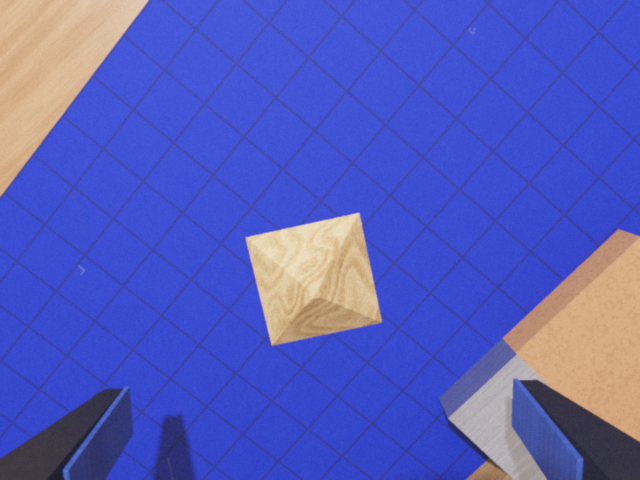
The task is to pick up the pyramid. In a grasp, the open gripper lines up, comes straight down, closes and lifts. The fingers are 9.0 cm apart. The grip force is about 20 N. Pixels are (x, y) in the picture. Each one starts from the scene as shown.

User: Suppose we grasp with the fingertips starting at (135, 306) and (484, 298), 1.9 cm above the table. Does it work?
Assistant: No.

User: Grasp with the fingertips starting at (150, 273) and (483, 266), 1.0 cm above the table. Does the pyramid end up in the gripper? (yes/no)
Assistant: no

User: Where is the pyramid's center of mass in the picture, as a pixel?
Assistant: (314, 283)
